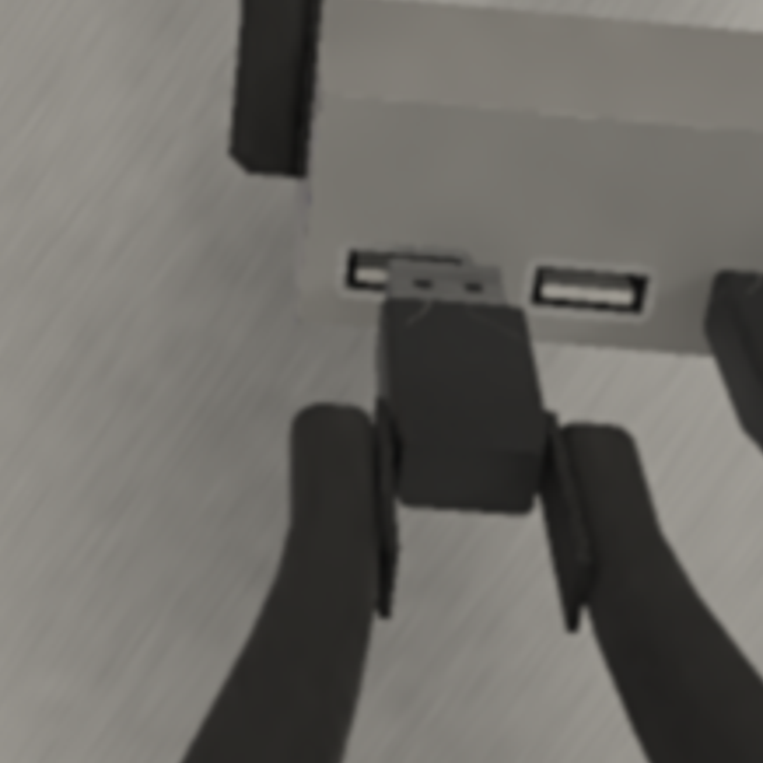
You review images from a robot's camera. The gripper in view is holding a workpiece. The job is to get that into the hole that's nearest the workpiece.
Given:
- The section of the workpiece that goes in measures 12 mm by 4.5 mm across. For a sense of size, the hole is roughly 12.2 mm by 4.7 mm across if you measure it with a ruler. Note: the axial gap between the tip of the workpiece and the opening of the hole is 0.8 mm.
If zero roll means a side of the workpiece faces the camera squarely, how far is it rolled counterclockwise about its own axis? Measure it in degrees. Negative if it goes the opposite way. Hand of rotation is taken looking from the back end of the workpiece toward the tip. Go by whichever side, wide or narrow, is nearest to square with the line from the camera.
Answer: -14
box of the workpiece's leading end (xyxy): [383, 257, 501, 303]
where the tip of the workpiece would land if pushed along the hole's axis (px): x=441, y=277
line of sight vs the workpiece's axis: 27°
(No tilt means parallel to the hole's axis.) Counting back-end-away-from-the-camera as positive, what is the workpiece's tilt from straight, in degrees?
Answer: 2 degrees
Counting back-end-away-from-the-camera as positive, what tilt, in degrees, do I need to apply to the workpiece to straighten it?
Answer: -2 degrees
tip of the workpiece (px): x=442, y=280
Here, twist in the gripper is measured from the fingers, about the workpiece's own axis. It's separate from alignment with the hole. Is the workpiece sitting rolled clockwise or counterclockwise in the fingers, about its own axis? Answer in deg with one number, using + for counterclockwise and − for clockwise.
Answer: 0
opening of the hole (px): x=403, y=273
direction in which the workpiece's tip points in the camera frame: [0.02, -0.50, 0.87]
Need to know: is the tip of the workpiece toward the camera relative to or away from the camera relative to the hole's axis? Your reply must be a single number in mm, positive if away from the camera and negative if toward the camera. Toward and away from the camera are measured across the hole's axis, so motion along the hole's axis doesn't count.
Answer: 1.0
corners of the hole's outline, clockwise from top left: x=348, y=248, x=463, y=258, x=457, y=298, x=343, y=288
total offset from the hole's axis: 4.1 mm
